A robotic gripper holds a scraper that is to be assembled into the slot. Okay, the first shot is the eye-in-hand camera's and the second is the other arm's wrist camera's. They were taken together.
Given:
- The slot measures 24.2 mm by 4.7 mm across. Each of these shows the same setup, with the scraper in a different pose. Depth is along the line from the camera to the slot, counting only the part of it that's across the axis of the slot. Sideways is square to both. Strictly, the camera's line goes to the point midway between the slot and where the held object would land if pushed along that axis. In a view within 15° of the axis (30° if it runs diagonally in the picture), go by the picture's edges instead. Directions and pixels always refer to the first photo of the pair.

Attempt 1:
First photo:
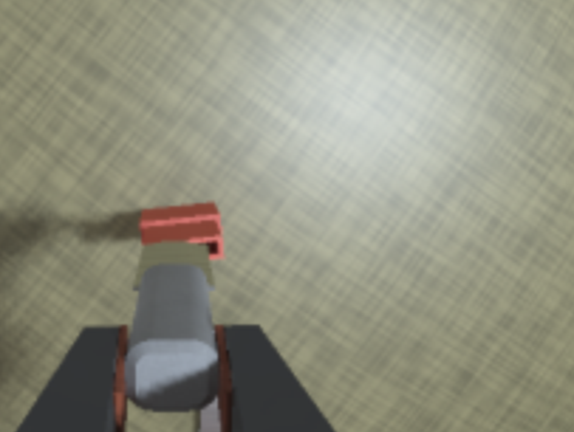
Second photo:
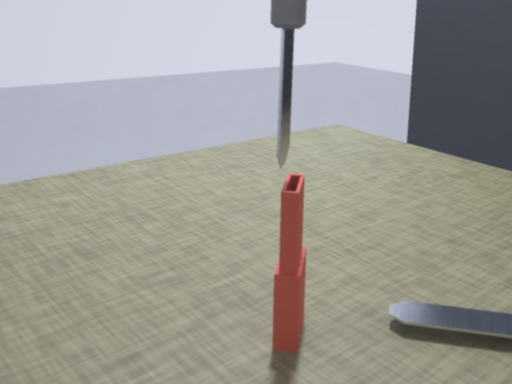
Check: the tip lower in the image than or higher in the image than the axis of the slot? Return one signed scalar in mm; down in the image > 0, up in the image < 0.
-5

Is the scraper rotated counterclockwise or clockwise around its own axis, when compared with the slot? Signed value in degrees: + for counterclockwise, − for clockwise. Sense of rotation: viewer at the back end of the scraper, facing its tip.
-5.8

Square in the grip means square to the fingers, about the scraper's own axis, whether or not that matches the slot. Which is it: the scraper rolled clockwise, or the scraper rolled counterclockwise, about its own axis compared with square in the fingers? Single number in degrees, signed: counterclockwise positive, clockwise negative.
0.0

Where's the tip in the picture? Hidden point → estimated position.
[175, 242]

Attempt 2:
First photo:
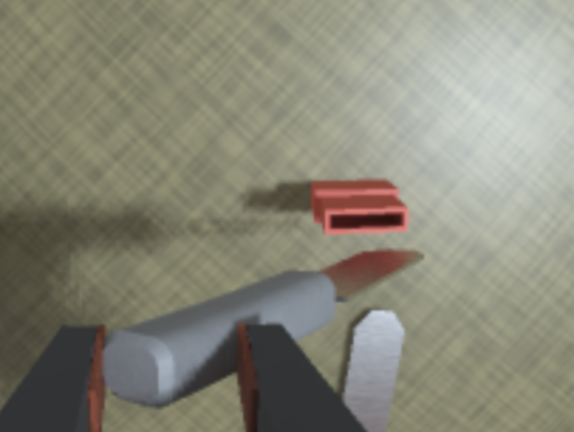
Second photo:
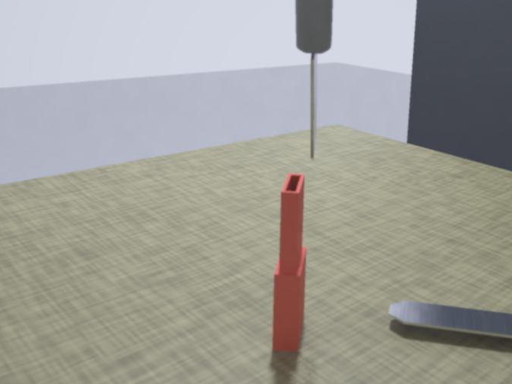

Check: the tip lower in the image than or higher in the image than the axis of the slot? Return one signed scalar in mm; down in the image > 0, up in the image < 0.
9

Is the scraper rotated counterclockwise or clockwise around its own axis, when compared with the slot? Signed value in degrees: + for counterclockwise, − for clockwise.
0.9

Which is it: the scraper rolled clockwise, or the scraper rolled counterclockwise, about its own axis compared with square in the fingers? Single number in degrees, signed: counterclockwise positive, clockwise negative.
0.1

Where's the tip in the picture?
[401, 250]

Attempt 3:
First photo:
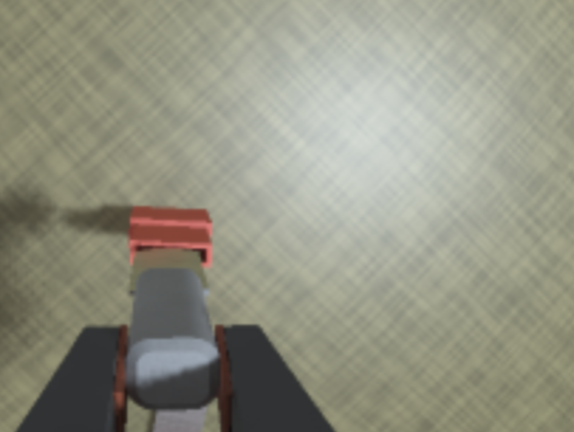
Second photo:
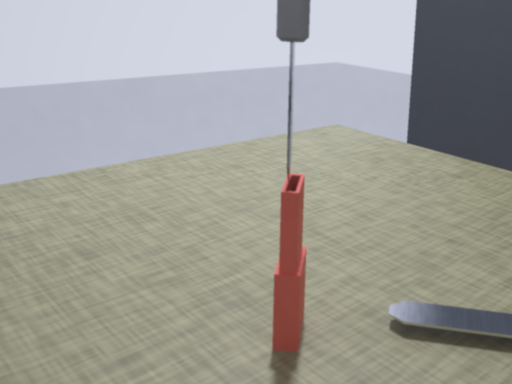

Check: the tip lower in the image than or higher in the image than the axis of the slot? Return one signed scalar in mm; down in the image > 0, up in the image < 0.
-2

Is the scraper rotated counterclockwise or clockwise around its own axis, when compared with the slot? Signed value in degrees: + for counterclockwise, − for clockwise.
3.7

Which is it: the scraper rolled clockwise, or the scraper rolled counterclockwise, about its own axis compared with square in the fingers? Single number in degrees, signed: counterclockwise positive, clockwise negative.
0.0

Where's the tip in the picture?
[166, 249]

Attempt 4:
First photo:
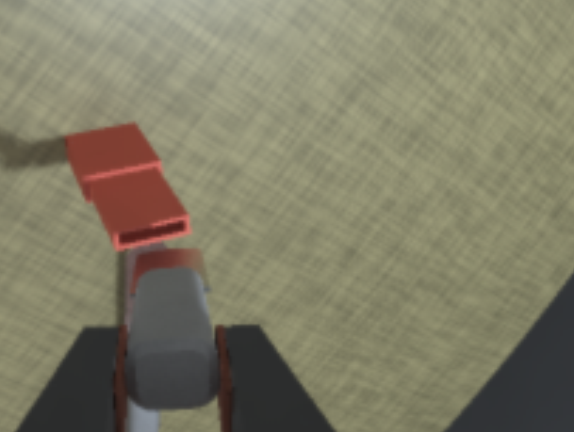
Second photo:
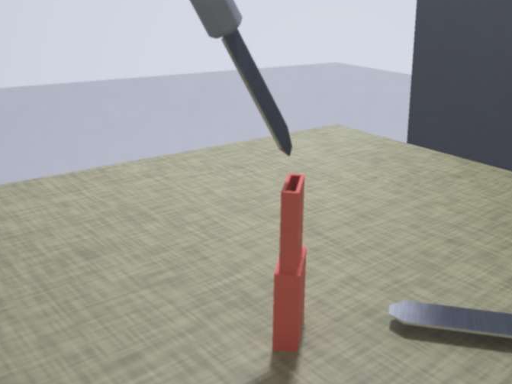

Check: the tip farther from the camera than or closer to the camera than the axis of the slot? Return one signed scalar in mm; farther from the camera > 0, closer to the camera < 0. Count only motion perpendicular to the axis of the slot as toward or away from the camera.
-1

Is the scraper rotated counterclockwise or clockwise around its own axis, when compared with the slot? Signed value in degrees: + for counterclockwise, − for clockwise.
-3.5

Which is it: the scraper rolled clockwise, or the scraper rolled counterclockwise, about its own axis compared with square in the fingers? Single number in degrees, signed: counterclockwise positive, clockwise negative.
4.5

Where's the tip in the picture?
[169, 249]

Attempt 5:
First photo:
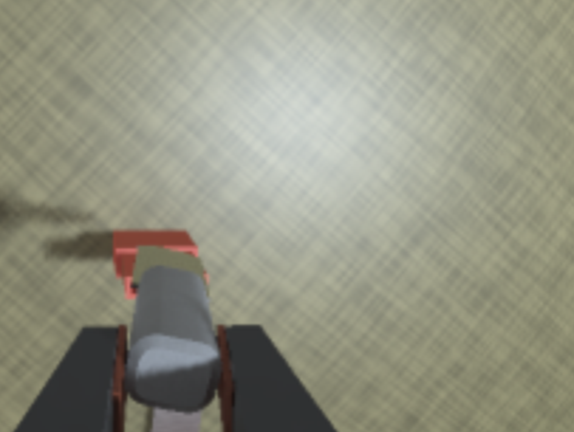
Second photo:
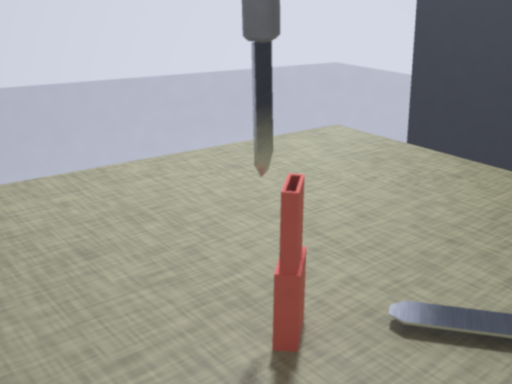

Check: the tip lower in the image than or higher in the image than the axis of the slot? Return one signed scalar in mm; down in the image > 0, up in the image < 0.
-14

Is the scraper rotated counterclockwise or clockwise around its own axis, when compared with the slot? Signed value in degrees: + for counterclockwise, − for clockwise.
-12.5

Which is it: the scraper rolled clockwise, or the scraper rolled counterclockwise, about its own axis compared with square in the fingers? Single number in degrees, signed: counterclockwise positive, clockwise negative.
-12.5

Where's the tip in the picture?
[169, 249]

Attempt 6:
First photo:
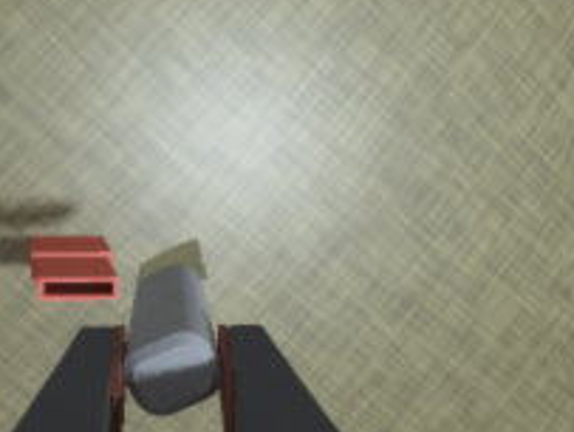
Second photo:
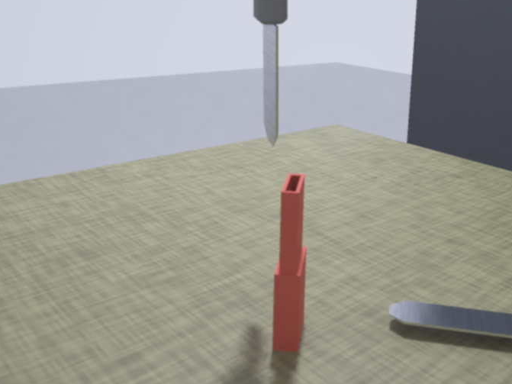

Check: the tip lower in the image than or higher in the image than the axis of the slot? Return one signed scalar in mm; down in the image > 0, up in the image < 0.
-16

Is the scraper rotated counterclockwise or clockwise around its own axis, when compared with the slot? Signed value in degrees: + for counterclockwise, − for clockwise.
26.1

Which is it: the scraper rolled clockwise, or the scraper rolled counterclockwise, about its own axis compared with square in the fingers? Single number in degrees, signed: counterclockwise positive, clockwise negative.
26.1

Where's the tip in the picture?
[169, 249]
